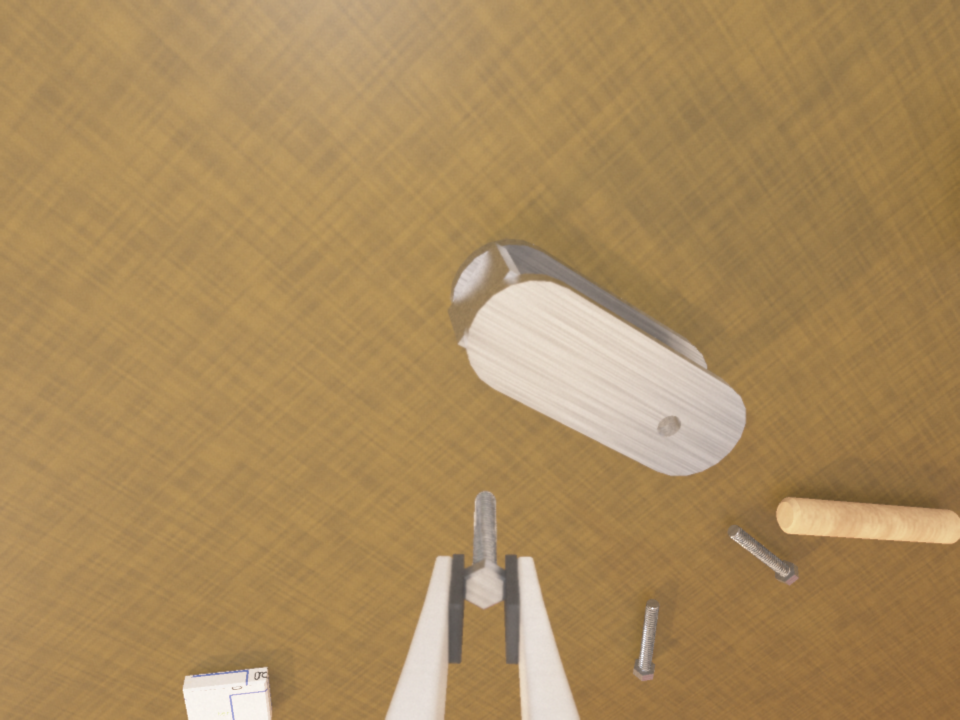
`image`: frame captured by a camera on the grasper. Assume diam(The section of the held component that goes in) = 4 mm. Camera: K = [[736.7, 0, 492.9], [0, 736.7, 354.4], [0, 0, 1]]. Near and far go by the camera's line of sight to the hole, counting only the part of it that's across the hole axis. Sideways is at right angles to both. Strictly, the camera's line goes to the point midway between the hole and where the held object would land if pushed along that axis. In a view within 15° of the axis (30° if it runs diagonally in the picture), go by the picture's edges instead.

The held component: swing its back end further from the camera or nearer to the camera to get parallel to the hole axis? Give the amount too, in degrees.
Further, 18°
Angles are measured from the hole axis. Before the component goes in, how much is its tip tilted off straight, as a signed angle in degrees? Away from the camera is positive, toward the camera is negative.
+18°
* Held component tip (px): x=485, y=500
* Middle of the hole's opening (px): x=669, y=426
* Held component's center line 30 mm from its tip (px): x=484, y=586
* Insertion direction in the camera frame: [-0.19, -0.48, 0.86]
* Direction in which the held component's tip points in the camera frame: [0.00, -0.25, 0.97]
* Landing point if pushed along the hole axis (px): x=471, y=450
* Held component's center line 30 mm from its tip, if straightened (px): x=519, y=624
